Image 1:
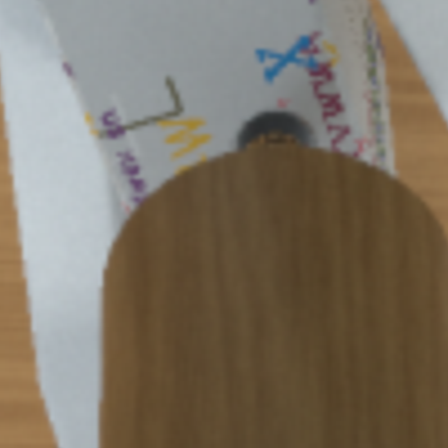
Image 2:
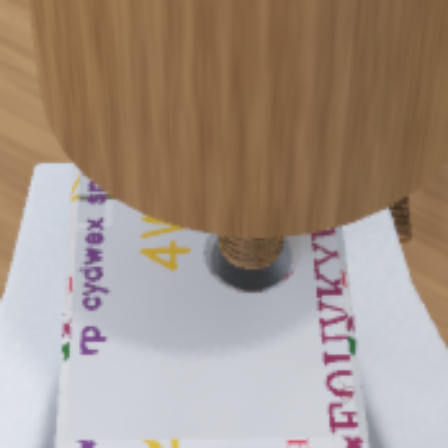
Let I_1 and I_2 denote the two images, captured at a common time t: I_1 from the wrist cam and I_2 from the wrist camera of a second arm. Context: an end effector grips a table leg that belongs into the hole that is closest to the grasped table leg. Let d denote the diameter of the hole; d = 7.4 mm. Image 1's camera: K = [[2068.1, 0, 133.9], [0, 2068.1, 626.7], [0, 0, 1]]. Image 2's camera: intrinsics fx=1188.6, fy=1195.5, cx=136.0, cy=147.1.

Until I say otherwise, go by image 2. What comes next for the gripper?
It's lined up and straight, so slide it straight in.
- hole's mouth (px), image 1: (274, 147)
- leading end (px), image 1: (274, 156)
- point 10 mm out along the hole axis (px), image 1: (276, 205)
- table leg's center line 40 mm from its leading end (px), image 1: (282, 419)
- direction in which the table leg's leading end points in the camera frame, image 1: [0.03, -0.72, 0.70]
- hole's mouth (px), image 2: (251, 252)
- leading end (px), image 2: (251, 243)
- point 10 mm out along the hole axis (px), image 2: (253, 182)
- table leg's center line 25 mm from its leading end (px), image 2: (255, 42)
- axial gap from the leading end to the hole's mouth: 1.5 mm
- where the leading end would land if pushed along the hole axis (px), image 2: (250, 253)
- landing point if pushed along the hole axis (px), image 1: (274, 148)
